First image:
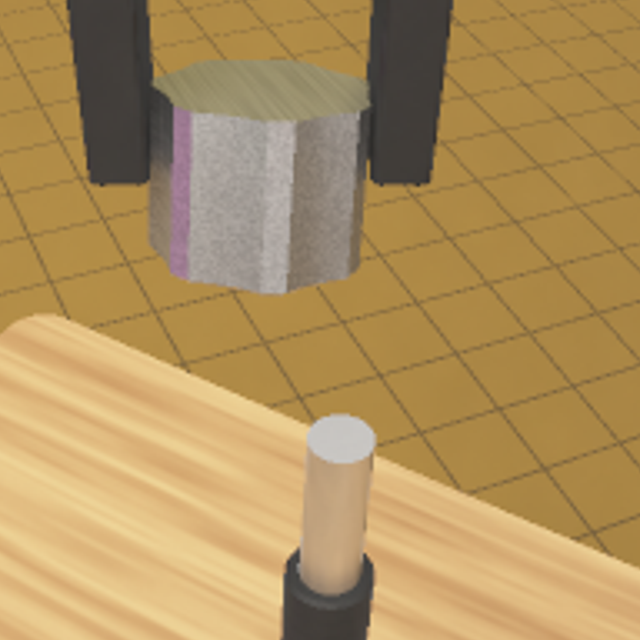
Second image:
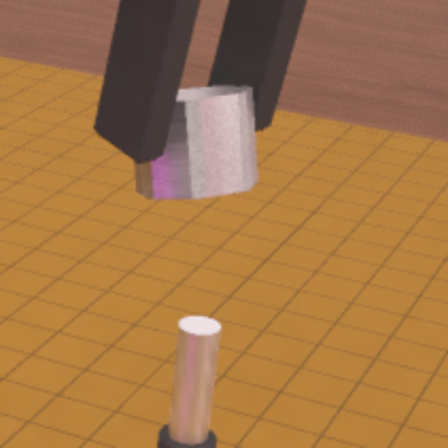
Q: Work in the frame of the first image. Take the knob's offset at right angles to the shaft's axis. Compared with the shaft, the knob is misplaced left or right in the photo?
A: Left

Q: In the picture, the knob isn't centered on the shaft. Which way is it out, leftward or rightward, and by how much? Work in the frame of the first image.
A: Leftward, 10.5 mm

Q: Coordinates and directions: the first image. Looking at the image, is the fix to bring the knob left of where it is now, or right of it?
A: The fix is to bring it right.

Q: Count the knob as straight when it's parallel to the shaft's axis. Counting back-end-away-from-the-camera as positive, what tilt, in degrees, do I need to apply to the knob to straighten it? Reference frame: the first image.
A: -15 degrees

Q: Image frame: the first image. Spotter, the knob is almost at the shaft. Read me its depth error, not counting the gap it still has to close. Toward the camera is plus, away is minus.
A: +6.1 mm

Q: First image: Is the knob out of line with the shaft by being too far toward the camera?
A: Yes
